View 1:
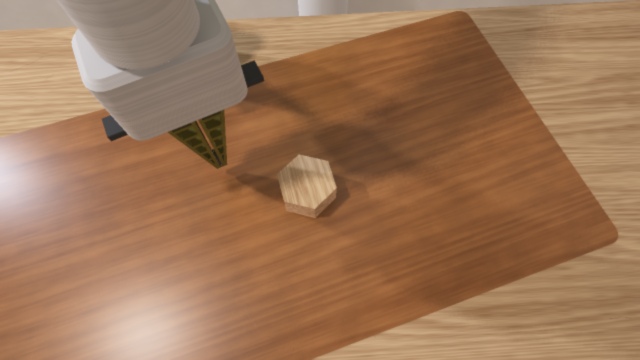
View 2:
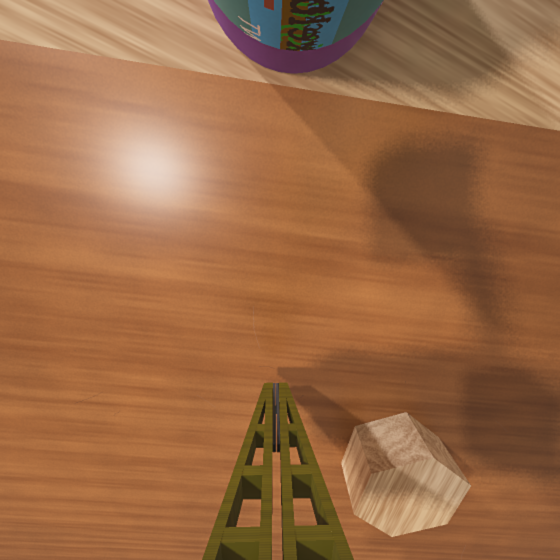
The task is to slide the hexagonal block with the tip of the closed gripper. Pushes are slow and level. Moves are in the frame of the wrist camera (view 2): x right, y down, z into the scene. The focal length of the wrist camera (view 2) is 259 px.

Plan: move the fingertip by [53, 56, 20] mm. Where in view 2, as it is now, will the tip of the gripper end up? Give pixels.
[378, 478]

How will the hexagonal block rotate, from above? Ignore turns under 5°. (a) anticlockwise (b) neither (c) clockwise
a

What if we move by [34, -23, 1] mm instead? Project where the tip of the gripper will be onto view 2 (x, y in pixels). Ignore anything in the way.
[351, 333]
